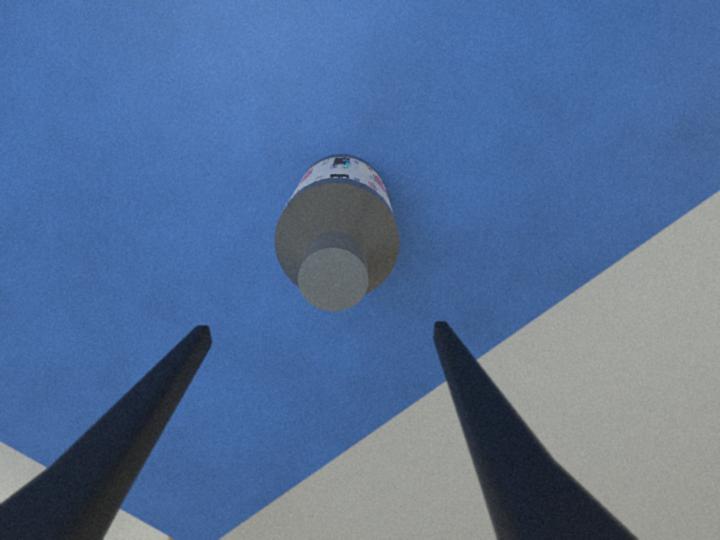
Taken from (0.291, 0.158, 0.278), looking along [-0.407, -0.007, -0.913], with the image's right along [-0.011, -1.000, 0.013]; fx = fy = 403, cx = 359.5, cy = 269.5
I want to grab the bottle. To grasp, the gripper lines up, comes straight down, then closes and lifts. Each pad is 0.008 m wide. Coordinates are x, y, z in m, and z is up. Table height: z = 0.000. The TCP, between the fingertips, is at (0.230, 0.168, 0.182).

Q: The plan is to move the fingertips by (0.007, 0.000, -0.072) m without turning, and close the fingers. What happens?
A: It slips out as the fingers close.

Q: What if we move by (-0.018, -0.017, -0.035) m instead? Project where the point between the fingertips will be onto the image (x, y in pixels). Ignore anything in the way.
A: (377, 320)

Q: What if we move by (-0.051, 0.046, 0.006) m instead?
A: (184, 483)

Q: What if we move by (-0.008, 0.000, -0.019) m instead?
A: (329, 321)

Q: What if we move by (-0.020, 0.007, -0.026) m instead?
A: (311, 340)

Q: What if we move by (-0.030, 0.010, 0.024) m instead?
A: (282, 486)

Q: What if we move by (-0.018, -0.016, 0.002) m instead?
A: (380, 387)

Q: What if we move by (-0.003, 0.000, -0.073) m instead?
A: (334, 247)
